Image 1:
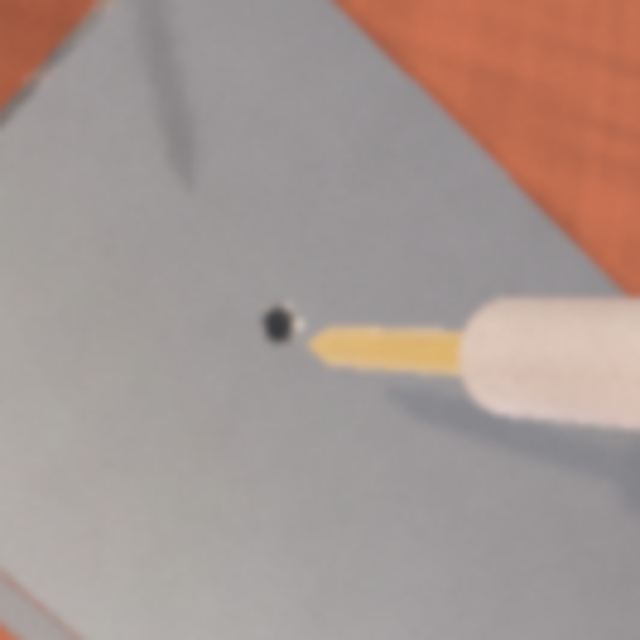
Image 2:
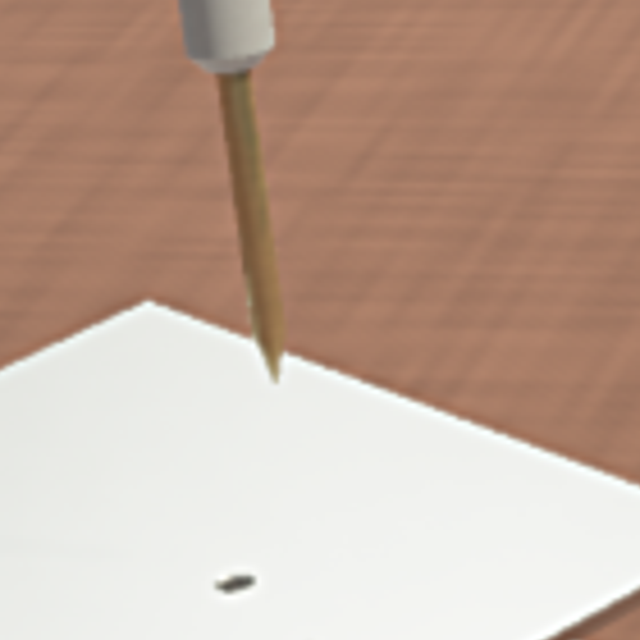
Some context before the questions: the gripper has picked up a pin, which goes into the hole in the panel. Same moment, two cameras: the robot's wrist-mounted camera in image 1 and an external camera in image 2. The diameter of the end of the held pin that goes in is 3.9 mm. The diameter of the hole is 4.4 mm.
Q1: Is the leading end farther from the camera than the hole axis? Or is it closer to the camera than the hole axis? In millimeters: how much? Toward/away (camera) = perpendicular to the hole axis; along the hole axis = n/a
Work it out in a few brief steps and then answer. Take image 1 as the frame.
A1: Image 1: leading end at (309, 344), hole at (281, 324)
Image 2: leading end at (276, 383), hole at (234, 583)
Let g be the gap along the axis, d the offset away from image 1's camera, and s the offset downward in image 1
s ≈ 3.0 mm
In image 1 it looks 2.2 mm out along the axis: 0.44 g + 0.9 d - 0.01 s = 2.2
In image 2 it looks 21.6 mm out along the axis: 0.89 g - 0.02 d + 0.45 s = 21.6
Solving: g = 22.6 mm, d = -8.6 mm
=> Closer, 8.6 mm
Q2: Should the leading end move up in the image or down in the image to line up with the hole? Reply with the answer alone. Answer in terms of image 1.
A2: Up
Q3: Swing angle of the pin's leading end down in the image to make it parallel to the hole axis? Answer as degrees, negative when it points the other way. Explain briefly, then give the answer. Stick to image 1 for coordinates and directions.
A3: Leading end at (309, 344)
50 mm back along its center line: (584, 360)
If it were straight, that would be at (576, 266)
The difference has a component of 92.4 px down in the image
At about 12.36 px/mm, that's 92.4 / 12.36 = 7.5 mm
Its rear end leans asin(7.5 / 50) = 9° that way, so its leading end points up in the image
=> 9
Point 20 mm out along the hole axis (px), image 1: (359, 299)
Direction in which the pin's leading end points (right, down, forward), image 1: [-0.42, -0.04, 0.91]
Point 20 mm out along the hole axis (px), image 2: (208, 427)
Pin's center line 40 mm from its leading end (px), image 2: (228, 37)
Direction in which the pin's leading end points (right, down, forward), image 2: [0.11, 0.93, 0.36]
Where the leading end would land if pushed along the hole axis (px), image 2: (303, 557)
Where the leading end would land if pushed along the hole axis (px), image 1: (225, 369)
